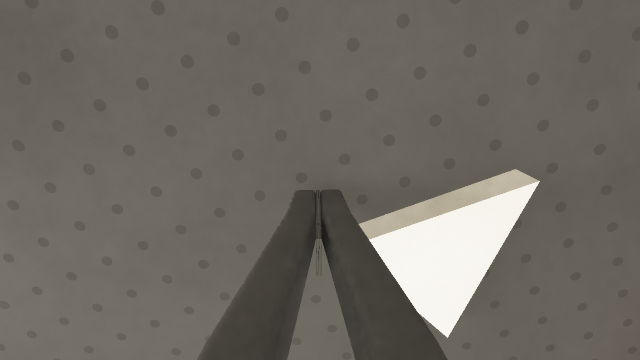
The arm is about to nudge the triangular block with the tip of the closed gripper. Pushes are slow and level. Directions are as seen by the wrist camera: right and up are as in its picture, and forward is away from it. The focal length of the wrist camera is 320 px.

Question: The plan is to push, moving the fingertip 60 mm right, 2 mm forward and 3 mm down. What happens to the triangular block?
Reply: It slides, and turns clockwise by about 15° (seen from above).

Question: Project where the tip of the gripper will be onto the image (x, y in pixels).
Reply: (453, 210)

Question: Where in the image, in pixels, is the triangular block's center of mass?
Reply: (435, 250)

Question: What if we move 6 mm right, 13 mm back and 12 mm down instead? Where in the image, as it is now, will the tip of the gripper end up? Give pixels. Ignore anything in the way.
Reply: (332, 236)

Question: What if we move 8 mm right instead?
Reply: (337, 204)

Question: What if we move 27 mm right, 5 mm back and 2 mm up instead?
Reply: (382, 201)
